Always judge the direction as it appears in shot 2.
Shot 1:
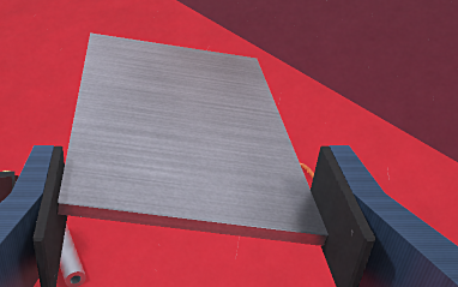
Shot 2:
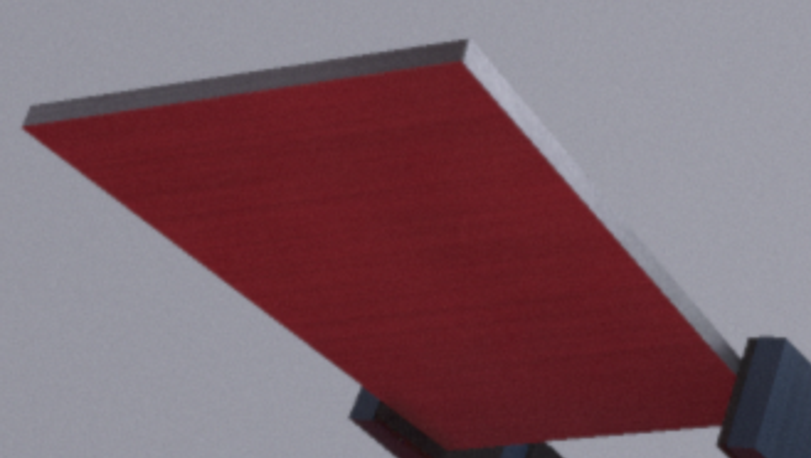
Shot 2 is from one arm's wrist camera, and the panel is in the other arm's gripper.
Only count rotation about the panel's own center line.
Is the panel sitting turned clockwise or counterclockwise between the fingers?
Counterclockwise
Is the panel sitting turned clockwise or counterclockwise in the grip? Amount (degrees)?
Counterclockwise, 9 degrees
